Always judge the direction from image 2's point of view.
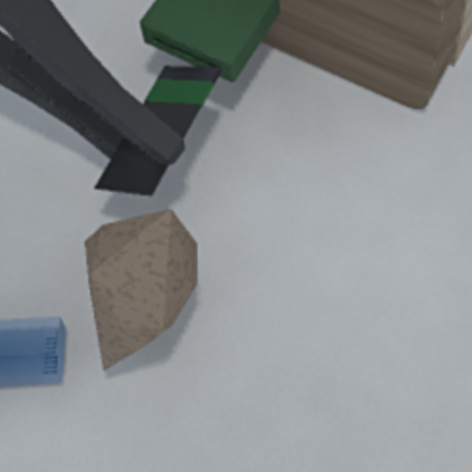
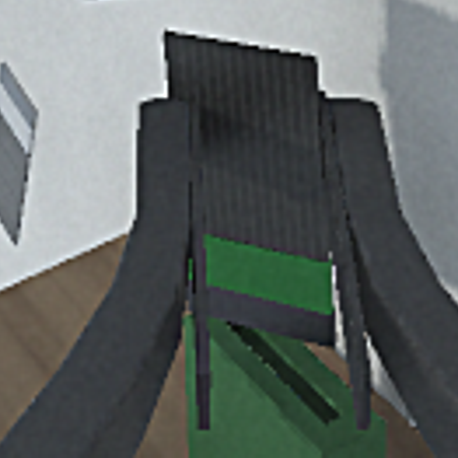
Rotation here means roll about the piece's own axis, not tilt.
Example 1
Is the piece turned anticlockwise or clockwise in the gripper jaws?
Clockwise
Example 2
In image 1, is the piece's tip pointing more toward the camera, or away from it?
Away
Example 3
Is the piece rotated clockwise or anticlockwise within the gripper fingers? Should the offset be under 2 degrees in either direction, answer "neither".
Clockwise
